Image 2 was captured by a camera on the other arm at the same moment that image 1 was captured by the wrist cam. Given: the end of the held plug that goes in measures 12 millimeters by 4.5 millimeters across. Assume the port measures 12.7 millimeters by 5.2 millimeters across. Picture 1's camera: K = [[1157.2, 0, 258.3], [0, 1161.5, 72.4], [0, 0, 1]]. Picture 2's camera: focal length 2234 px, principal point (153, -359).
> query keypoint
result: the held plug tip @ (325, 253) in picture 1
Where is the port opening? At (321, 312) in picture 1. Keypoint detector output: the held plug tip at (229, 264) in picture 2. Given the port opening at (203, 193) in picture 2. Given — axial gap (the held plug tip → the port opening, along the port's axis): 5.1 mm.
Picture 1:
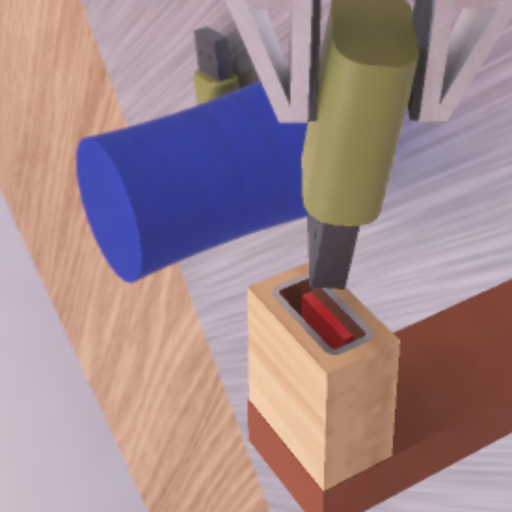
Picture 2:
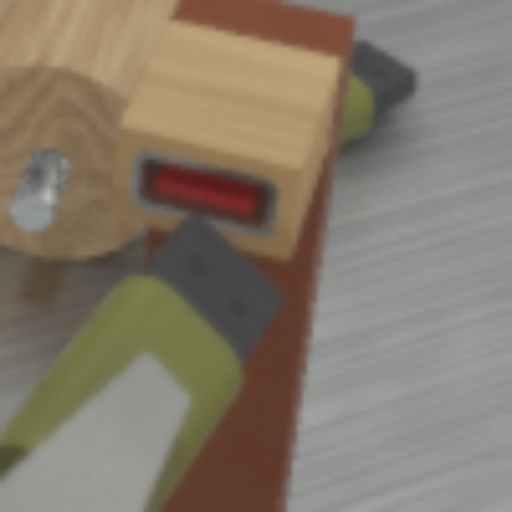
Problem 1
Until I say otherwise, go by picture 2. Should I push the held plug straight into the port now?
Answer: Not yet. Tilt the held plug's rear end 10° right and 4° to the near side, pivoting on its tip. Twist it 31° counterclockwise, as seen from its rear end. Shift the held plug 4.9 mm left and 2.4 mm to the near side. Then slide it straight in.
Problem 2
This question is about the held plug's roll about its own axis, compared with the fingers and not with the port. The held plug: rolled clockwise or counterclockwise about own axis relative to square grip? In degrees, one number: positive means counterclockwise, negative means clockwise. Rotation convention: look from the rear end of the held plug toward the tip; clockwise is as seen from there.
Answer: -1
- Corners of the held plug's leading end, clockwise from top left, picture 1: (306, 217), (340, 220), (345, 291), (309, 288)
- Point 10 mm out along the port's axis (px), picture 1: (323, 249)
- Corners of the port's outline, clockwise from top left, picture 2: (142, 156), (270, 187), (264, 231), (138, 199)
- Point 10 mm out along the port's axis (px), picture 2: (176, 256)
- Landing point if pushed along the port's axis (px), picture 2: (242, 232)
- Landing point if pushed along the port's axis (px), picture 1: (324, 284)
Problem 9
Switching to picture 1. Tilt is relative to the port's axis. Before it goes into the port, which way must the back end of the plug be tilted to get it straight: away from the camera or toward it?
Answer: The back end must be tilted 8° away from the camera.
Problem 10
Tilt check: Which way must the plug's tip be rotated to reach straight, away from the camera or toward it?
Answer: The tip must be rotated 8° toward the camera.
